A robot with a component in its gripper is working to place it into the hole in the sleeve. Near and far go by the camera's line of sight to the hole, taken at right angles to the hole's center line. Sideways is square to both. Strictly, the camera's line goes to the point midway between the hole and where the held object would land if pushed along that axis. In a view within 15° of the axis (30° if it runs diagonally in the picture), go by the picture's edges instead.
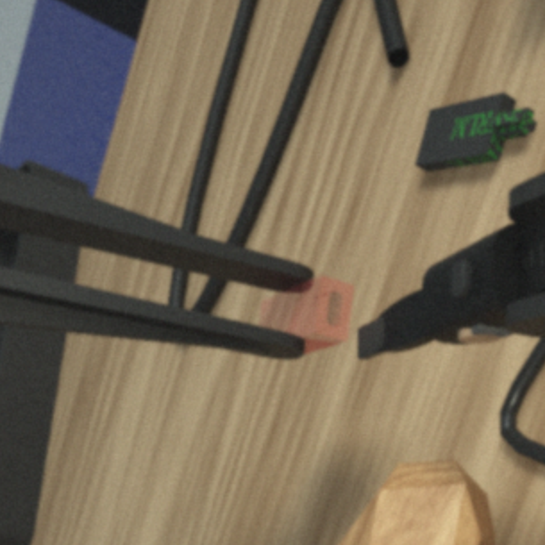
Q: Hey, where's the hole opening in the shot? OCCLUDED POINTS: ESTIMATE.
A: (334, 308)

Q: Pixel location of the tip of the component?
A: (362, 343)

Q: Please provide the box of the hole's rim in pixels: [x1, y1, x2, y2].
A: [326, 290, 342, 326]

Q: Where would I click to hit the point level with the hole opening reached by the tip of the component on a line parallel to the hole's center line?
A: (333, 352)

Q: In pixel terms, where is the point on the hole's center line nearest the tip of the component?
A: (364, 297)

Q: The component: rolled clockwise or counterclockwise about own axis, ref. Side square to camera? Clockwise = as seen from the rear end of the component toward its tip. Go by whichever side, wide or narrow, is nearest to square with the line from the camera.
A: clockwise

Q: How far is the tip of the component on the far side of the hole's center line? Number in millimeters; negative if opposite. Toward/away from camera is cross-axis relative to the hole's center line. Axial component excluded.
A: -3.7

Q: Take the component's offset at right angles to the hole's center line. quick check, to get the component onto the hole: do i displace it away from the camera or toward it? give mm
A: away from the camera, 3.7 mm

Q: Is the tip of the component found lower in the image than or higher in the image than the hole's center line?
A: lower

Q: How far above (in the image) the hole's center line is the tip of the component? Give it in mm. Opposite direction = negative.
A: -9.0

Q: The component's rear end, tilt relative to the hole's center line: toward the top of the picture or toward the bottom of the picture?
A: up

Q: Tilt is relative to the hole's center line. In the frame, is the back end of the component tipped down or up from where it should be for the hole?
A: up

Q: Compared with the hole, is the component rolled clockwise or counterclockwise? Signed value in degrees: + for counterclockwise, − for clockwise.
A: +6

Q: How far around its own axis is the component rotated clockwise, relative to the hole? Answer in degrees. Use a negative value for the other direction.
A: -6

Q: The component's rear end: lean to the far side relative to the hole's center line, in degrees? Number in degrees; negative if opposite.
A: -7

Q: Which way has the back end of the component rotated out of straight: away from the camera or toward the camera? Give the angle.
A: Toward the camera, 7°
